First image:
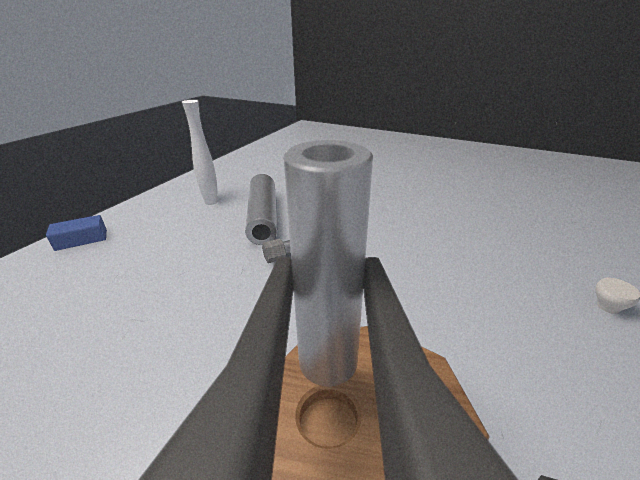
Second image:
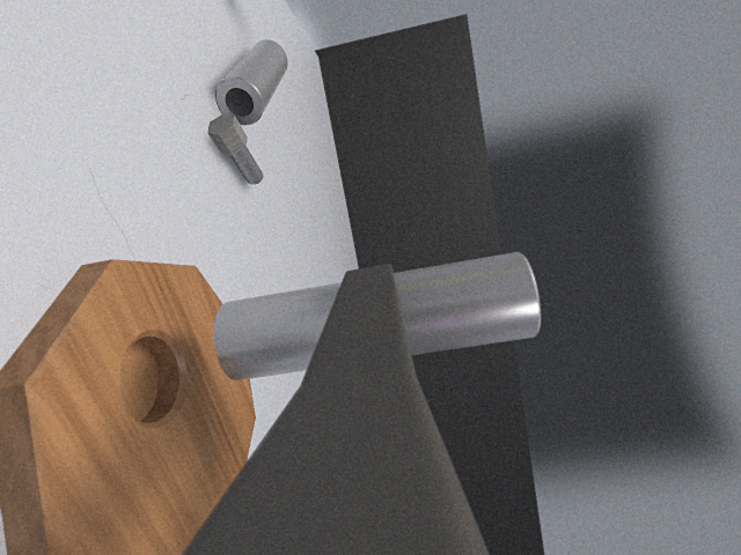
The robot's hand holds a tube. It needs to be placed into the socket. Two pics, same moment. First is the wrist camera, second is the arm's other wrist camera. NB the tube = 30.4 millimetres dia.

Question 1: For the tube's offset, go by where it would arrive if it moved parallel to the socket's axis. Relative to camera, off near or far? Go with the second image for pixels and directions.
Far
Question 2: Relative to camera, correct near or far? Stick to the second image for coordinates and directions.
Near
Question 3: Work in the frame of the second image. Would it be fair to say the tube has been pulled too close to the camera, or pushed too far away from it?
pushed
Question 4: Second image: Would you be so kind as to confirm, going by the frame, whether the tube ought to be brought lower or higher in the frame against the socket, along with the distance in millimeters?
Lower, 9.2 mm
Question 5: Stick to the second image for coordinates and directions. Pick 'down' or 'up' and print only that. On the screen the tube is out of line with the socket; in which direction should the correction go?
down
